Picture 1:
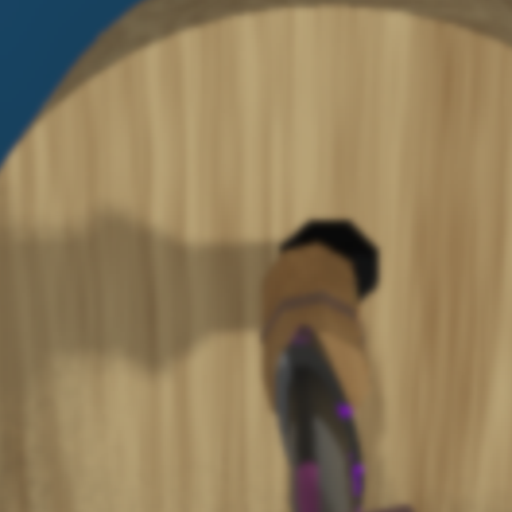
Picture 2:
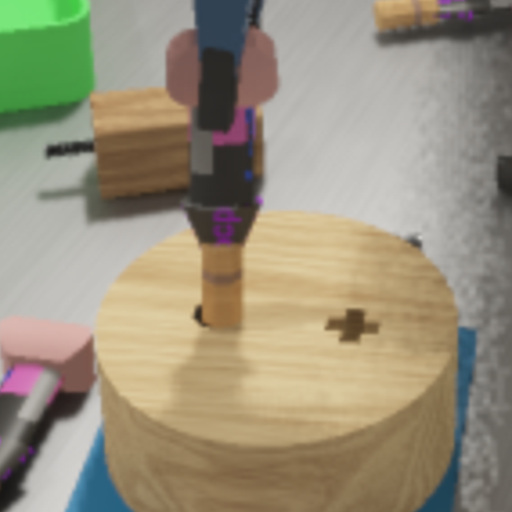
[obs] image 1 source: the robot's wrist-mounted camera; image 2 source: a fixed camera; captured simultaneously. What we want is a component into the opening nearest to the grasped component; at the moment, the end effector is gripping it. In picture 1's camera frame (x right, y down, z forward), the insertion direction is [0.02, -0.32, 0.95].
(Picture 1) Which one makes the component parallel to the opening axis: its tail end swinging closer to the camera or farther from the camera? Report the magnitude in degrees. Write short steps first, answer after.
If it were straight, the component would be seen about 23° from end-on
It's seen about 25° from end-on
Its tail end leans 25 - 23 = 2° farther from the camera, so its leading end points closer to the camera
Answer: 2° closer

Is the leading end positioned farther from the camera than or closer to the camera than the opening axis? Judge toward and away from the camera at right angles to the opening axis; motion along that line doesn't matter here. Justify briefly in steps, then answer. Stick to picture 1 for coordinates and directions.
Picture 1: leading end at (309, 287), opening at (329, 266)
Picture 2: leading end at (222, 316), opening at (215, 313)
Let g be the gap along the axis, d the offset away from picture 1's camera, and s the offset to the right in picture 1
s ≈ -2.1 mm
In picture 1 it looks 2.8 mm out along the axis: 0.38 g + 0.92 d + 0.01 s = 2.8
In picture 2 it looks -0.9 mm out along the axis: 0.78 g - 0.21 d + 0.59 s = -0.9
Solving: g = 1.1 mm, d = 2.6 mm
Answer: farther

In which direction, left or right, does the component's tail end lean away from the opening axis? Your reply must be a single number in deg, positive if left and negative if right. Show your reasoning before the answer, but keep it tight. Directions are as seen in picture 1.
Leading end at (309, 287)
30 mm back along its center line: (317, 407)
If it were straight, that would be at (296, 402)
The difference has a component of 22.3 px right
At about 9.58 px/mm, that's 22.3 / 9.58 = 2.3 mm
Its tail end leans asin(2.3 / 30) = 4° that way, so its leading end points left
Answer: -4
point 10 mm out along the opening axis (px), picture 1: (326, 299)
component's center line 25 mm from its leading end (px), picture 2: (222, 237)
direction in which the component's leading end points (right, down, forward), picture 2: [-0.05, 0.91, 0.41]
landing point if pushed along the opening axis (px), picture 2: (222, 319)
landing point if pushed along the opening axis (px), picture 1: (310, 283)

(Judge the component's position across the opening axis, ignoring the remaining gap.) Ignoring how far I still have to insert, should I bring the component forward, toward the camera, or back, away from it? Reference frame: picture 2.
I should bring it back.

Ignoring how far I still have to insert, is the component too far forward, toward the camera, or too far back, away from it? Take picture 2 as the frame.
It's too far forward.
